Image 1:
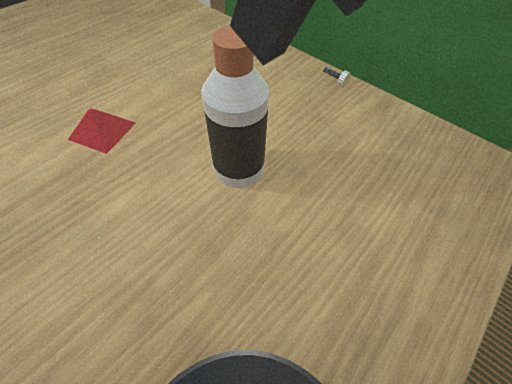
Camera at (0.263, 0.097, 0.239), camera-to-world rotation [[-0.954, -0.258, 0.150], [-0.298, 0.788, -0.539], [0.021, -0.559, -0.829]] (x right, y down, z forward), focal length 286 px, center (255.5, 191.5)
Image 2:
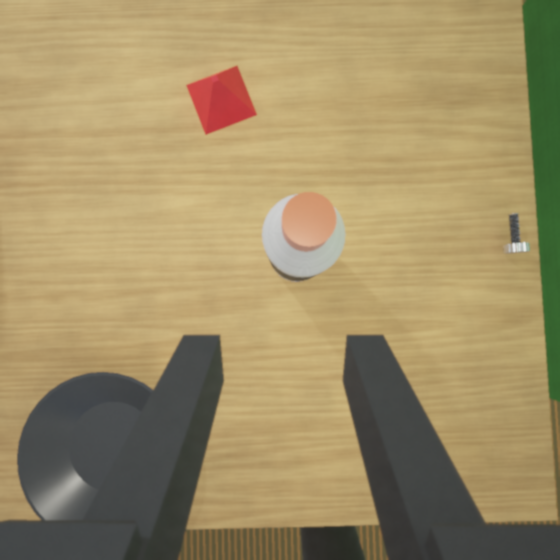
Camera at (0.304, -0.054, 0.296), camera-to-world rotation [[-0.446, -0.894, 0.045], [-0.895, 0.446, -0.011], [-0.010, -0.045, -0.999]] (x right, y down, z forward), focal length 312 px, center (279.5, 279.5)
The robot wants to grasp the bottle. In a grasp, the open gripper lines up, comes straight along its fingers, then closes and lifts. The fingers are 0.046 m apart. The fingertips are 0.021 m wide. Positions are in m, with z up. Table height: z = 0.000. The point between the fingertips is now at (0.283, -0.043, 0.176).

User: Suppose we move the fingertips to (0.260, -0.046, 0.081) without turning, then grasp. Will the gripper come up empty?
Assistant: Yes
